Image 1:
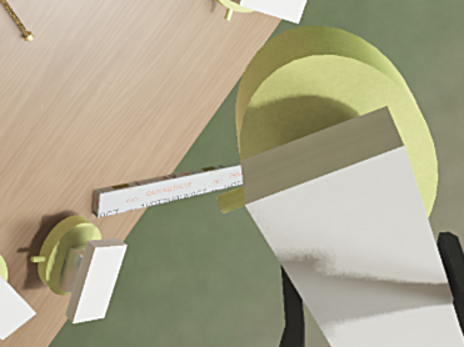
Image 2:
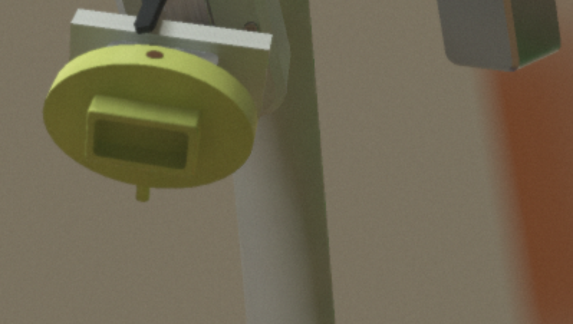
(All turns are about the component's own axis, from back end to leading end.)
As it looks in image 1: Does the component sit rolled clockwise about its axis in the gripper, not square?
no
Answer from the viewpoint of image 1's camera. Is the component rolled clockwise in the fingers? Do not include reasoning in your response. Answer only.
no
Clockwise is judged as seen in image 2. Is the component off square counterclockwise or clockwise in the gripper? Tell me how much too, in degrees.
19° clockwise
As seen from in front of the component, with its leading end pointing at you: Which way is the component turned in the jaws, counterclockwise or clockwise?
clockwise
